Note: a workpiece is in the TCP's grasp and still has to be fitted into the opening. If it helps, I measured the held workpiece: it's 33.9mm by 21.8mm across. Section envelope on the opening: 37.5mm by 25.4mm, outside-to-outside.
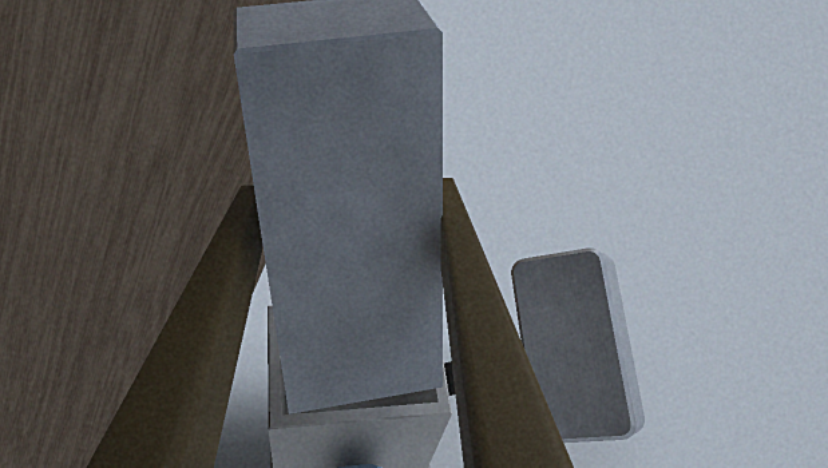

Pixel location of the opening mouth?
(356, 357)
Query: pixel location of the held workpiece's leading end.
(359, 365)
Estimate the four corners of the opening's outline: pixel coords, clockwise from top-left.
(279, 314), (423, 305), (438, 402), (280, 415)
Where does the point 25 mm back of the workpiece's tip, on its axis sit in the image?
(352, 281)
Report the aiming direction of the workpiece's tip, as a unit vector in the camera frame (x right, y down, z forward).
[0.04, 0.87, 0.49]
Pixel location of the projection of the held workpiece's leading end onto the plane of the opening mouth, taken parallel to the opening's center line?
(357, 382)
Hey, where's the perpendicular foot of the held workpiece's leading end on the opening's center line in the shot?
(358, 338)
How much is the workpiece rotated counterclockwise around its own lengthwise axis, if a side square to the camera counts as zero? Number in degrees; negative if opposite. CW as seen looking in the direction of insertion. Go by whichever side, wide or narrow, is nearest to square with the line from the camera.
5
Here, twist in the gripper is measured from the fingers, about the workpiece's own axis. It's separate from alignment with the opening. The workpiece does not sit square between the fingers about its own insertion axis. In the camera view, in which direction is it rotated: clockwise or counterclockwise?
Counterclockwise
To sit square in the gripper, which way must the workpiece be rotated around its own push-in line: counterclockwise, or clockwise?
It must be rotated clockwise, by 10 degrees.
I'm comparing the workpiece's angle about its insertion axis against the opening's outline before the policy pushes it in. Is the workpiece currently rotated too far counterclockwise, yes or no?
Yes.
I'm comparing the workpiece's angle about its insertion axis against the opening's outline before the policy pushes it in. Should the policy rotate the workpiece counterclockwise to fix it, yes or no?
No.
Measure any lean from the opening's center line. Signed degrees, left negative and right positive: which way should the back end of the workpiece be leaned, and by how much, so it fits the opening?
+9°
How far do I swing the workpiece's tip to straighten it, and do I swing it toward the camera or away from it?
20°, away from the camera
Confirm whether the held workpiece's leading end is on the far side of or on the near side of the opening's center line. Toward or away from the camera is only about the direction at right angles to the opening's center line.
near side
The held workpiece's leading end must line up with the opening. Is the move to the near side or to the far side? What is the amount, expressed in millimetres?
6.4 mm to the far side
